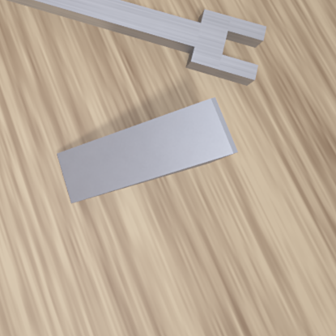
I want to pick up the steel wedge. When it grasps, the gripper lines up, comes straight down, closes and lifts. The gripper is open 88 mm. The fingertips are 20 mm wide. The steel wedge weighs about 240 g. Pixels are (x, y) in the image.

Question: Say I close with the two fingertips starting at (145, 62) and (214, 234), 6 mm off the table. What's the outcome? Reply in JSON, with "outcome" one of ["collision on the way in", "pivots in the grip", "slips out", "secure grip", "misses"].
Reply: {"outcome": "secure grip"}
